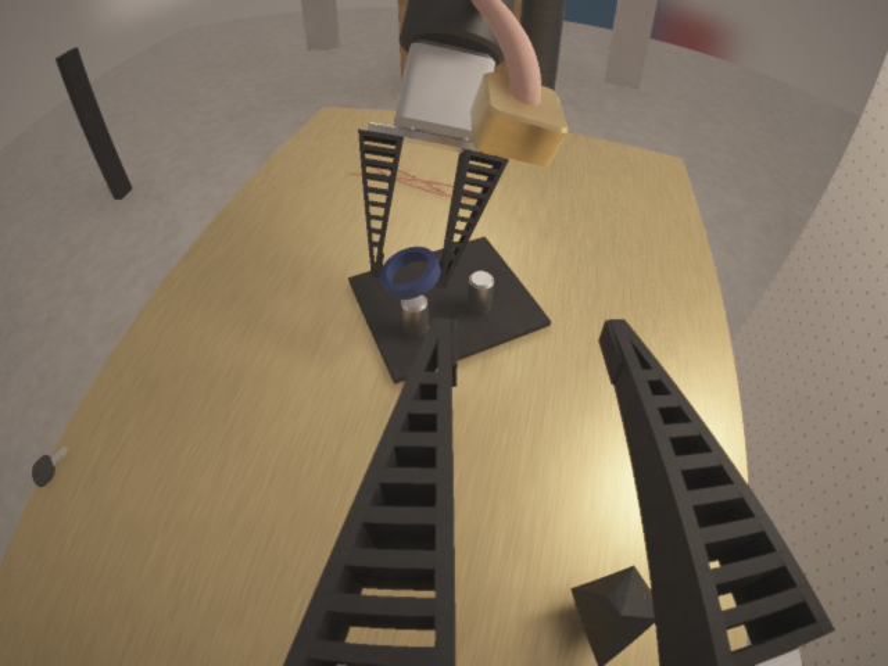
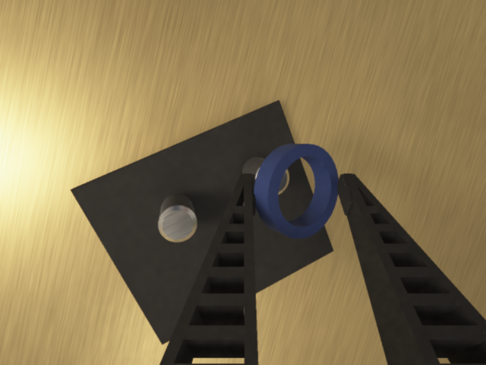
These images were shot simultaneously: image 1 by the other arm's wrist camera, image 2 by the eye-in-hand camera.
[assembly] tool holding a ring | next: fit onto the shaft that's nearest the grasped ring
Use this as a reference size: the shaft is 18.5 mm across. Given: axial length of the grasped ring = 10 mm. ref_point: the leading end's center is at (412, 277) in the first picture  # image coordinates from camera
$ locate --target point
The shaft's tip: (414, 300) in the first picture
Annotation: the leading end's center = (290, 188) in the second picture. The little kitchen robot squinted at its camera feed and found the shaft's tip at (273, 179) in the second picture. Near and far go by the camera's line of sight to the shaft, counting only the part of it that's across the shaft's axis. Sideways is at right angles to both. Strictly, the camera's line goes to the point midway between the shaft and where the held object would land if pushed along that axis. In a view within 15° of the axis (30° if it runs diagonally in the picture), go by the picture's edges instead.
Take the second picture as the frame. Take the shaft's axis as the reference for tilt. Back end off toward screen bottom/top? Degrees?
Toward screen top, 7°
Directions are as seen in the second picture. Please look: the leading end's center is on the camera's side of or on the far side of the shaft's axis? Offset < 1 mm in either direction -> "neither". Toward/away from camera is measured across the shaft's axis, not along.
neither
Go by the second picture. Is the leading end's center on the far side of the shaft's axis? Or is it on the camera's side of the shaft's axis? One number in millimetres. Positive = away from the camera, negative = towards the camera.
1
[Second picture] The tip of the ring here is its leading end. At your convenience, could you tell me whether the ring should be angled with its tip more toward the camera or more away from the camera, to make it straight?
Away
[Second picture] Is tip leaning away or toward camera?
toward
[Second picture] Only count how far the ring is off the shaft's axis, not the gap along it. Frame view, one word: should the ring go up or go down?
up
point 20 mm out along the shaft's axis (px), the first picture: (412, 279)
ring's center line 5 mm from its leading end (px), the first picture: (409, 272)
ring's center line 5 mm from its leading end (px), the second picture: (298, 190)
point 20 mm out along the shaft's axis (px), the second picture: (289, 185)
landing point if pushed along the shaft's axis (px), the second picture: (274, 181)
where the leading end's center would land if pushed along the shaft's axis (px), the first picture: (414, 299)
